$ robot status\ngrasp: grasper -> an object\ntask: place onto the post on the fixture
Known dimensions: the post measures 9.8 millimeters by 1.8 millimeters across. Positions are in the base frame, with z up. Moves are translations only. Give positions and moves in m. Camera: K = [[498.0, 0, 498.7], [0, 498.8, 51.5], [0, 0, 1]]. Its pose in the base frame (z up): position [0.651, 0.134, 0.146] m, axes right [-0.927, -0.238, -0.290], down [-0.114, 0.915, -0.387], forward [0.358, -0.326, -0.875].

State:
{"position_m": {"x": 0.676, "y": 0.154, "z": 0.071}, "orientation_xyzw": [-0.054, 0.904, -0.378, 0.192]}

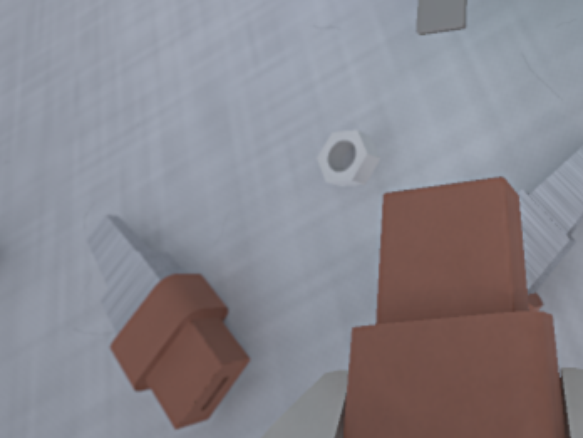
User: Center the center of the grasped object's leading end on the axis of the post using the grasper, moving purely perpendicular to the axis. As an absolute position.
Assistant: {"x": 0.679, "y": 0.155, "z": 0.071}
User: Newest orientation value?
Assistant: [-0.054, 0.904, -0.378, 0.192]
